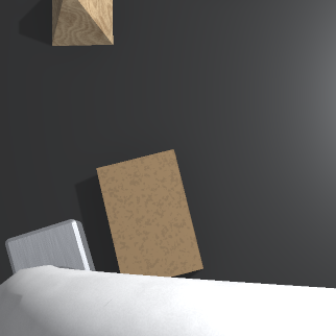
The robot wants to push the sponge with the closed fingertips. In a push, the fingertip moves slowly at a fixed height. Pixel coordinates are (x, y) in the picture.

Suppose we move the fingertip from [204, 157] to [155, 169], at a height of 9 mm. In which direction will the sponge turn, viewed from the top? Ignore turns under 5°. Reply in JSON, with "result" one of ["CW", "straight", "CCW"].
{"result": "CCW"}
